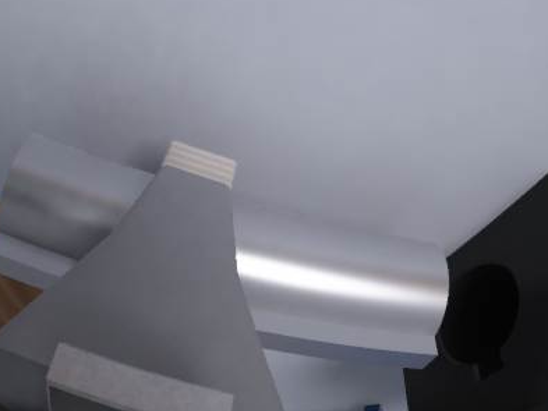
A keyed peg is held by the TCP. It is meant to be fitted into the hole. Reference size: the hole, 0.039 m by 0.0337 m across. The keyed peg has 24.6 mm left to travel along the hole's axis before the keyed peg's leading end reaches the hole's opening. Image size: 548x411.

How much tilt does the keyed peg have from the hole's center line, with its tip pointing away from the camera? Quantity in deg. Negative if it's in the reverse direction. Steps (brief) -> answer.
If it were straight, the keyed peg would be seen about 52° from end-on
It's seen about 63° from end-on
Its tail end leans 63 - 52 = 11° away from the camera, so its tip points toward the camera
So: -11

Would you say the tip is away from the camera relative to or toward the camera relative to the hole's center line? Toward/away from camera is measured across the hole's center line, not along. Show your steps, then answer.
Tip at [419, 296], hole at [475, 312]
Gap along the axis ≈ 24.6 mm
Pushed straight in, it lands at [477, 315]
Its miss has a component of 3.5 px toward the camera
Scale that way ≈ 2.17 px/mm
Offset = 3.5 / 2.17 = 1.6 mm
So: Toward

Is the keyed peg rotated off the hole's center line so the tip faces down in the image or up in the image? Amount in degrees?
Up, 10°
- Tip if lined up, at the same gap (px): [416, 293]
